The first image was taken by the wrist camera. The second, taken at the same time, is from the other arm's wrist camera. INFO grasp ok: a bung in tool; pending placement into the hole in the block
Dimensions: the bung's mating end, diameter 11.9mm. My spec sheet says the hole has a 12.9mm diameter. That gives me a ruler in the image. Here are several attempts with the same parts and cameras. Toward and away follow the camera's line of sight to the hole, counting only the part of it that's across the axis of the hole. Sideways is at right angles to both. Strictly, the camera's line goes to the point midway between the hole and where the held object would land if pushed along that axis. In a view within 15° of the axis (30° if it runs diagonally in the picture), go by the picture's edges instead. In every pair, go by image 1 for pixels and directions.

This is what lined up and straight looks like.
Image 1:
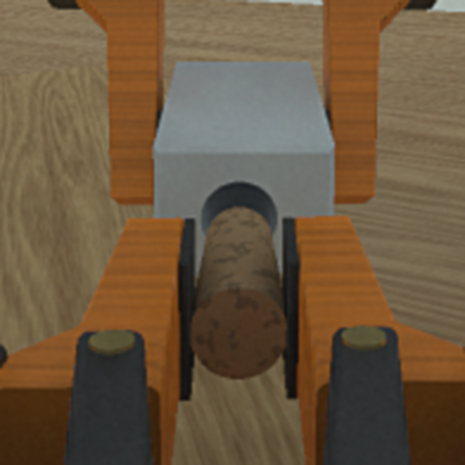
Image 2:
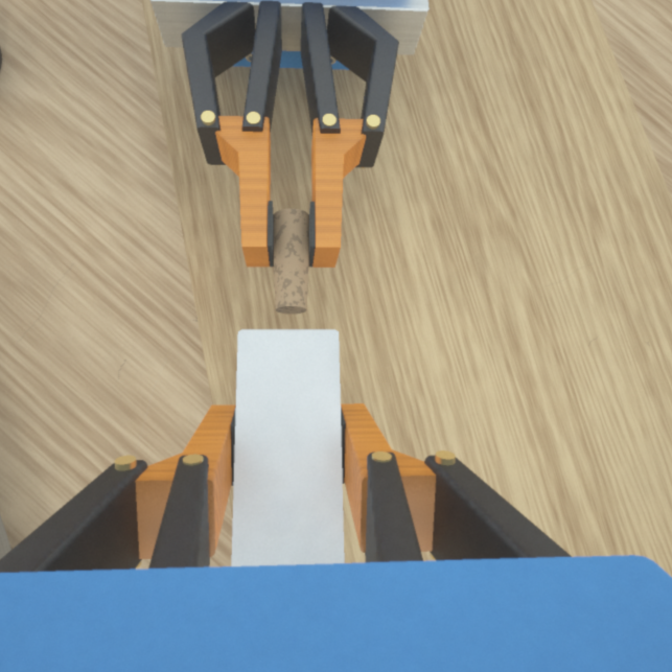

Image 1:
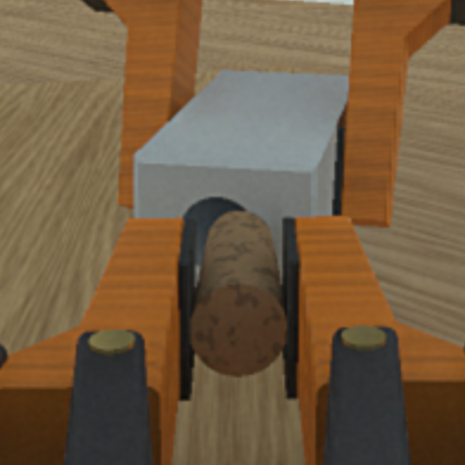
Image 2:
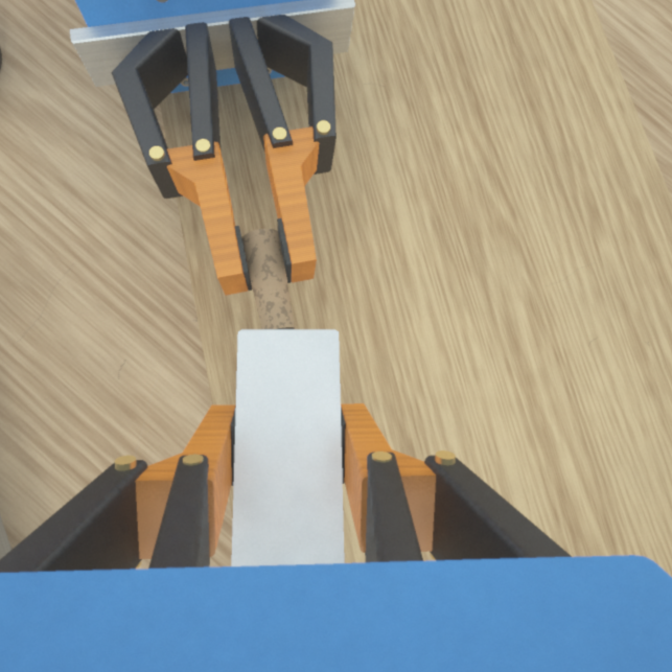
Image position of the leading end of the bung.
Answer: [240, 242]

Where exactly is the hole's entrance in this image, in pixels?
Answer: [218, 235]

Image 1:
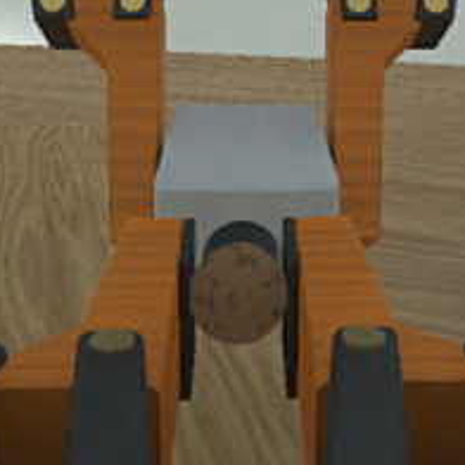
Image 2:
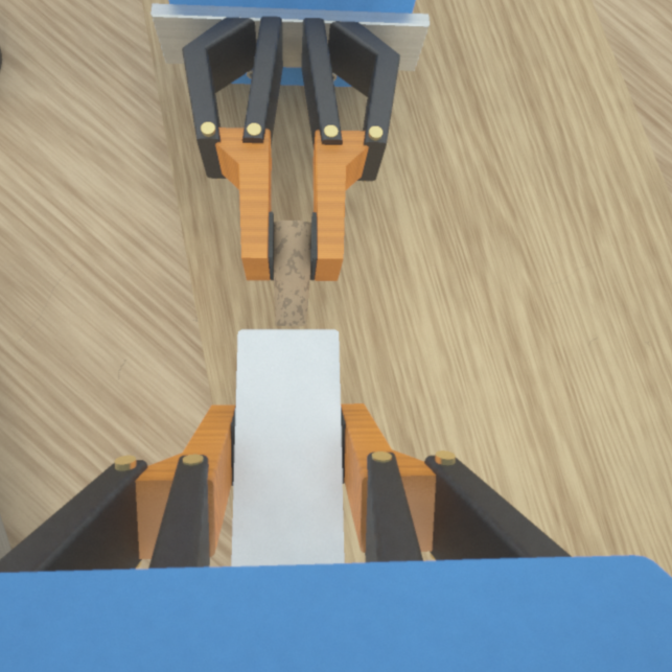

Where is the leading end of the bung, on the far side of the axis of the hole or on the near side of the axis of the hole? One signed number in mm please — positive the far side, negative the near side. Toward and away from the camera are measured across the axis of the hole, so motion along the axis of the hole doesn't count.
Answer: 1.6

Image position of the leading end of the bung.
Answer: [241, 277]

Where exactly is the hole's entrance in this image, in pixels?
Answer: [241, 259]

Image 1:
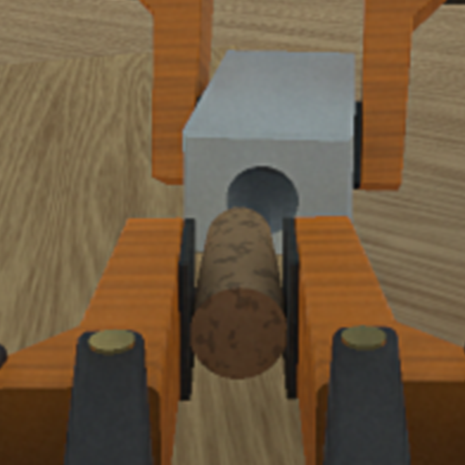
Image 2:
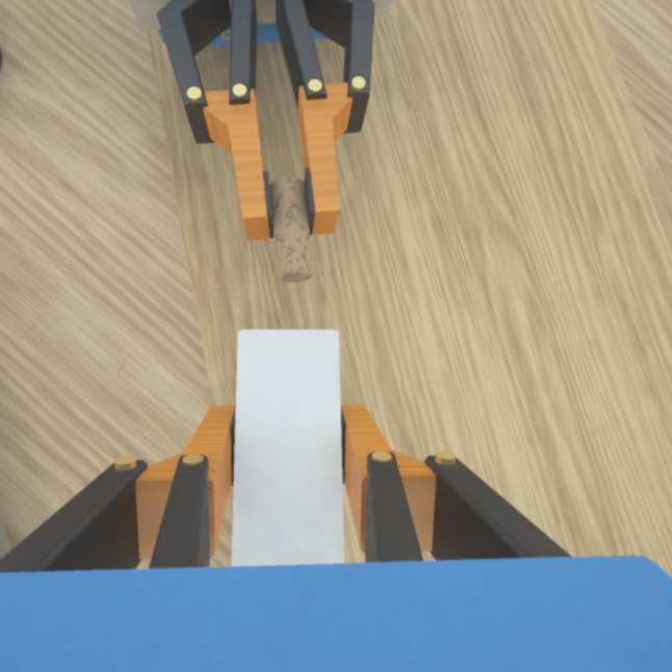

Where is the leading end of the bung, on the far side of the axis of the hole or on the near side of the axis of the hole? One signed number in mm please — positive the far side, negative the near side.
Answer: -0.5

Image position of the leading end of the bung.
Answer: [239, 238]

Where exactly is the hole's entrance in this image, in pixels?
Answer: [262, 200]
